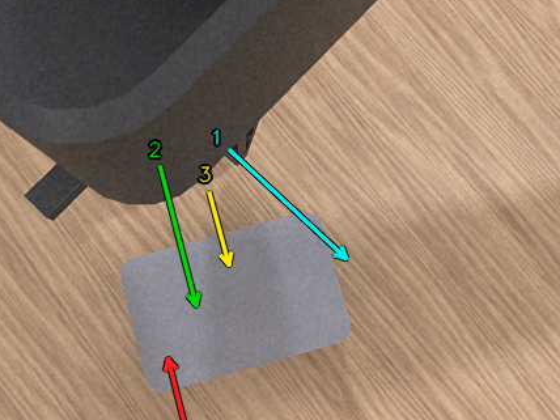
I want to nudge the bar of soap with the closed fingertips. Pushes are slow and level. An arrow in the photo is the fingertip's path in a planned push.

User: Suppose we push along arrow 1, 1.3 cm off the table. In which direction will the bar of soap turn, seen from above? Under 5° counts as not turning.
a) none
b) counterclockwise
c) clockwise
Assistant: c
